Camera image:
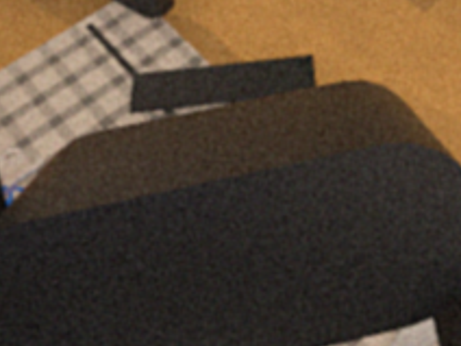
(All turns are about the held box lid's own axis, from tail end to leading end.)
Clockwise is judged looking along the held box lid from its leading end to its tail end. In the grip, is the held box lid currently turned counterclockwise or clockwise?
Clockwise
